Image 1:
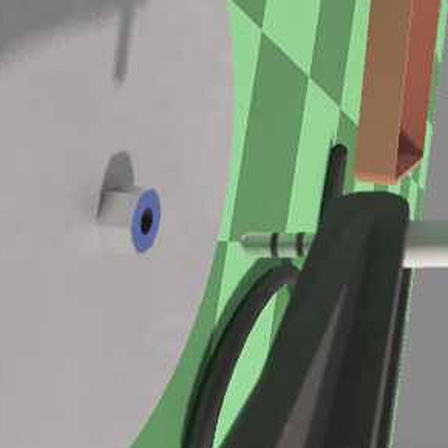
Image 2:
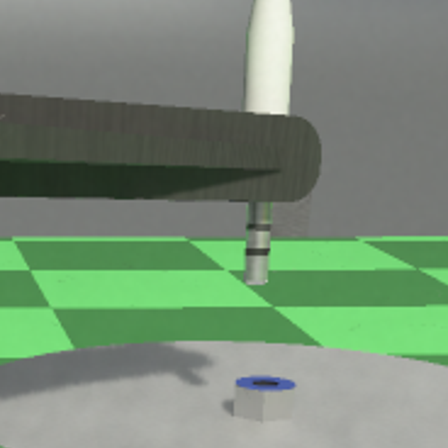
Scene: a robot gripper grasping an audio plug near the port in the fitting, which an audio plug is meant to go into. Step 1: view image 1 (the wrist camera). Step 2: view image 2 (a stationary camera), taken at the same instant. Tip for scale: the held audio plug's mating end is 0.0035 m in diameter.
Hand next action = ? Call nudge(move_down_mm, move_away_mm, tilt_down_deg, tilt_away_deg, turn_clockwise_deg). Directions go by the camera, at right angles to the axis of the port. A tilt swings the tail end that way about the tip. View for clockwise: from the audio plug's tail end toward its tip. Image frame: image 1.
nudge(-1.8, 3.0, 7, -1, 0)
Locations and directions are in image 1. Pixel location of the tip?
(242, 245)
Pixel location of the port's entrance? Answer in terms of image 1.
(146, 221)
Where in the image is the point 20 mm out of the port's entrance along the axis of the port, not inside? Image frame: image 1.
(284, 237)
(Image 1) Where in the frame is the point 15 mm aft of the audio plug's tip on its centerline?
(350, 244)
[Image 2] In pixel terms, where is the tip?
(255, 284)
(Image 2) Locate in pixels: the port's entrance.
(265, 383)
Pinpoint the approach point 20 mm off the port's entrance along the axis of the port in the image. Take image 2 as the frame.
(275, 249)
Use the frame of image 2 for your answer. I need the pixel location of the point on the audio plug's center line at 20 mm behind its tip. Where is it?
(263, 142)
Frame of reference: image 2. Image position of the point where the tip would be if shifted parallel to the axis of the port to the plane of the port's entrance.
(248, 386)
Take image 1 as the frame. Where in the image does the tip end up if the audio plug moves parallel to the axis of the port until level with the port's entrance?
(135, 232)
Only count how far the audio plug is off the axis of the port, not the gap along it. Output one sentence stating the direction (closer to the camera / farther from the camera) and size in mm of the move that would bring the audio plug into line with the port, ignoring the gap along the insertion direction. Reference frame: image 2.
Move it 2.4 mm farther from the camera.
